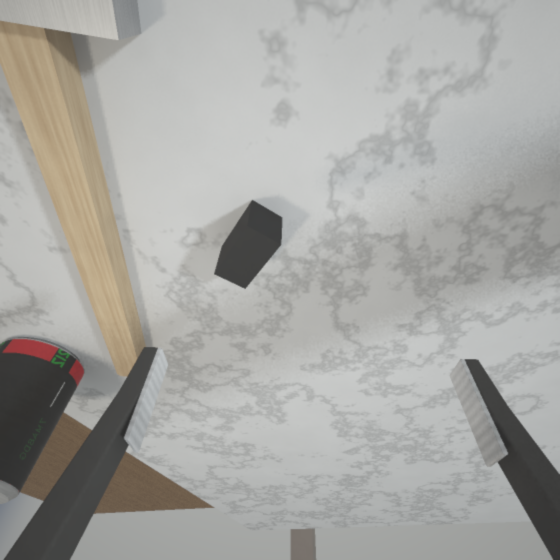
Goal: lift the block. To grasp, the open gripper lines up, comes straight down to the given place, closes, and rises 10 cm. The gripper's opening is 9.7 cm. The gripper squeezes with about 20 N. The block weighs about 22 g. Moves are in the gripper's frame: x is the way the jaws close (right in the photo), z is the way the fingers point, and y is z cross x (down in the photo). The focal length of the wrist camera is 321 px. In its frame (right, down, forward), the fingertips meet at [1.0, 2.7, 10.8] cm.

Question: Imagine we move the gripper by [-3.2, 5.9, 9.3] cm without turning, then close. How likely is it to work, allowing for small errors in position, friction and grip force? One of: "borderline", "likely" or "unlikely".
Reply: unlikely

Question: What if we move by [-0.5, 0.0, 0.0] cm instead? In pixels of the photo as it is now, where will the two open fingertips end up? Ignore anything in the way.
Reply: [151, 355] and [439, 366]

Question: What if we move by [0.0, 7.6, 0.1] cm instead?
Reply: [199, 442] and [394, 450]

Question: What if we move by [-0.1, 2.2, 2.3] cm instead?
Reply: [189, 341] and [412, 349]

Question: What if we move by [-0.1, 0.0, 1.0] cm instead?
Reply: [172, 332] and [442, 342]

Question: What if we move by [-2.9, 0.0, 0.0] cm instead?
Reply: [80, 352] and [367, 363]

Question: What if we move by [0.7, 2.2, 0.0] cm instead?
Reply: [197, 389] and [451, 399]
